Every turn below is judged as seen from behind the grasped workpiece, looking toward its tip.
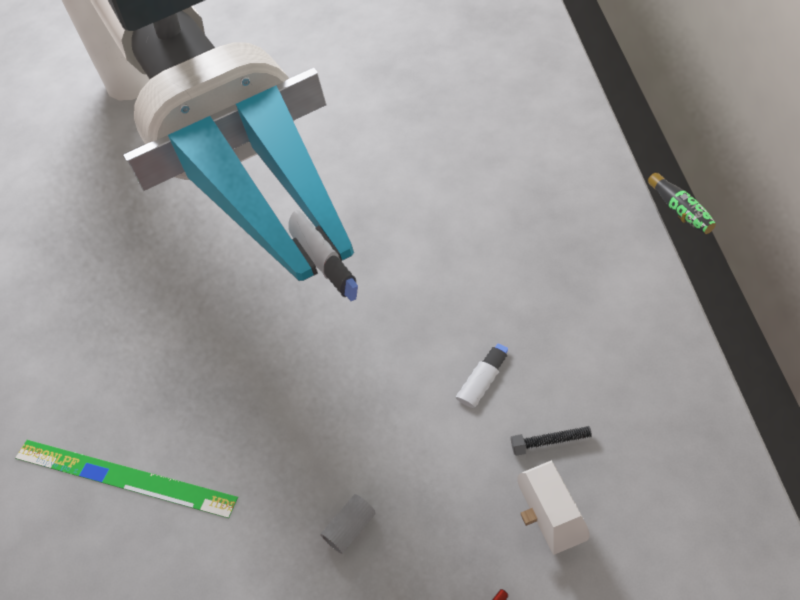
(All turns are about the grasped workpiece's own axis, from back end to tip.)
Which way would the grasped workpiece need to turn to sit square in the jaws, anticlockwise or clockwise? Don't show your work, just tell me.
clockwise

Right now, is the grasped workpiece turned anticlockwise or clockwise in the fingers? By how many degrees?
anticlockwise, 17 degrees
